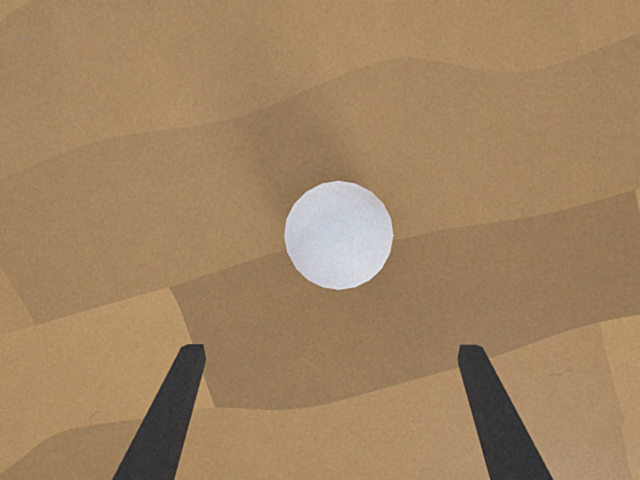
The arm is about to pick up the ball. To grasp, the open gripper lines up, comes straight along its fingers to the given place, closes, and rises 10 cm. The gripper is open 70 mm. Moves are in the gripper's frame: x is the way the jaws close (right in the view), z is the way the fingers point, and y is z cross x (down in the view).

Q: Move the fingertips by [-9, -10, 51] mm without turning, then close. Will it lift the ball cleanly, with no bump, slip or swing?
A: Yes.
